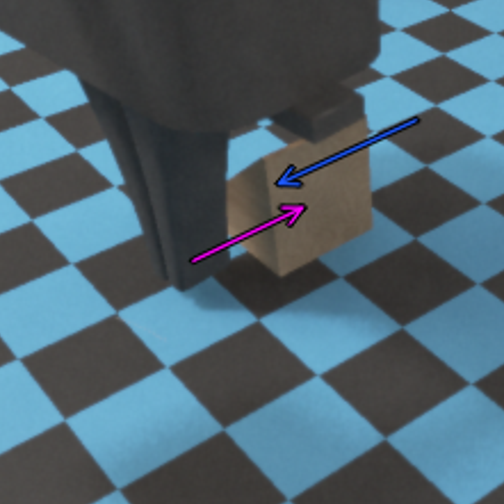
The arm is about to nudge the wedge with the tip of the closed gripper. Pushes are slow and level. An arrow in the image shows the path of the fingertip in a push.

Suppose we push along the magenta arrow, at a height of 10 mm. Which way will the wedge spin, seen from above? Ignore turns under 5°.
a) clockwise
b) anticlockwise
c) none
b
